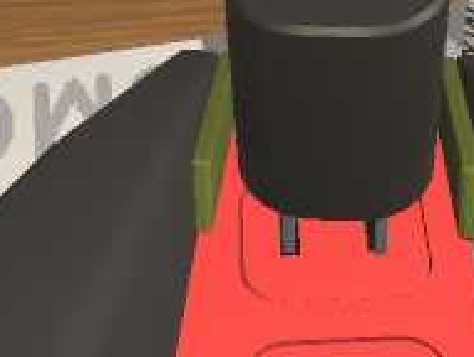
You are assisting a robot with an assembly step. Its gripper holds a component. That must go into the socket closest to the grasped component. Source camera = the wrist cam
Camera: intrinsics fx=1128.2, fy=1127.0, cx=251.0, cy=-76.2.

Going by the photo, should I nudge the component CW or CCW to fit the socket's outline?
Nudge it 5° CCW.
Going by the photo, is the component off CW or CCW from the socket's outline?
It's off 5° CW.
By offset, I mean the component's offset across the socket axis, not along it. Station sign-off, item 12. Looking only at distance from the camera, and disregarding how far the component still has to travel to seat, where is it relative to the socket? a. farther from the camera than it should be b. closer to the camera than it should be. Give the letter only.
b
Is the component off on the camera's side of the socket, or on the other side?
the camera's side
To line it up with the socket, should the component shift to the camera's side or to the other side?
the other side
